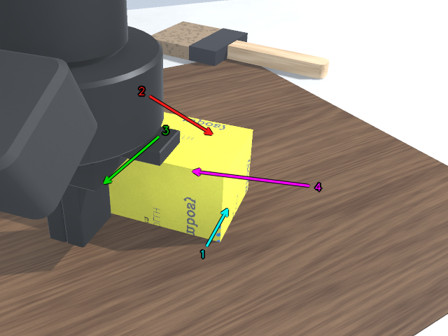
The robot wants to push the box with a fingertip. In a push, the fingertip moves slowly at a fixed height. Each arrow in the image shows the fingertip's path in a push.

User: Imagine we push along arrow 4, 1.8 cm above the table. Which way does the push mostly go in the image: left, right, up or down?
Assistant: left

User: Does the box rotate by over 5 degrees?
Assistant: No
